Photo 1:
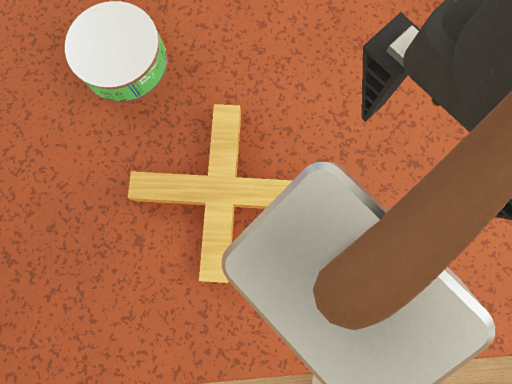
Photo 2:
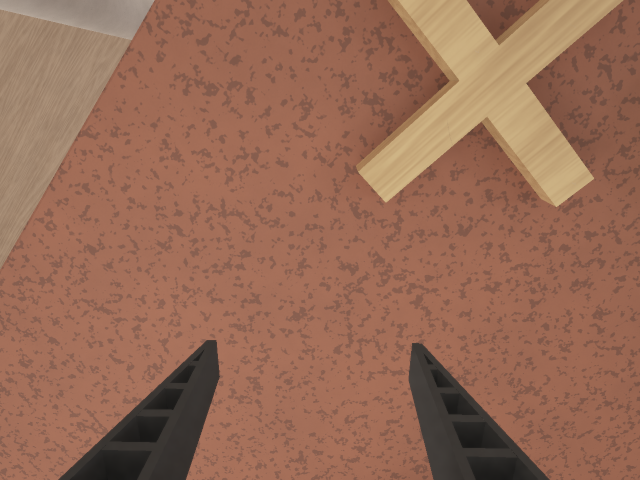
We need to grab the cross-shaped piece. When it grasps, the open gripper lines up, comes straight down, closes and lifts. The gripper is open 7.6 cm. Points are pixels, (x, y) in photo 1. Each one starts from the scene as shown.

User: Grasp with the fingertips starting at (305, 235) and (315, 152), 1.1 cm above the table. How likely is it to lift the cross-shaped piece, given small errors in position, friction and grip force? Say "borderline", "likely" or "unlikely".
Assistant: likely

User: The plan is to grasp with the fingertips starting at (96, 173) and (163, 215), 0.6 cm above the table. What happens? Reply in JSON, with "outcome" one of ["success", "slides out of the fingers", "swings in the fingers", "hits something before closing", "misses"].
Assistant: {"outcome": "slides out of the fingers"}

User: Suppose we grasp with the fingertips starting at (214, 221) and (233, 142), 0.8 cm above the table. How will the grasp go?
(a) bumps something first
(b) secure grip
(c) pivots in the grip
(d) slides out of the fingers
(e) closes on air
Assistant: a

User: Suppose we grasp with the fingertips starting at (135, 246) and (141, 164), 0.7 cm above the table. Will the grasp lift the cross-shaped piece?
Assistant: Yes

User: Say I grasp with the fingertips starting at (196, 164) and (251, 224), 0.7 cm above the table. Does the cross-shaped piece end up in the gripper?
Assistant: Yes

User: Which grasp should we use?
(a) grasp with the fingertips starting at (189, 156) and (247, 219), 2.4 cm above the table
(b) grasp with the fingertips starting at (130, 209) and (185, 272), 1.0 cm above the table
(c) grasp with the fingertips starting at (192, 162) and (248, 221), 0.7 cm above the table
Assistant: (c)

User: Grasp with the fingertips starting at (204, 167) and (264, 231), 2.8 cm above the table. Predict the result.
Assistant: The fingers miss it, and close on air.
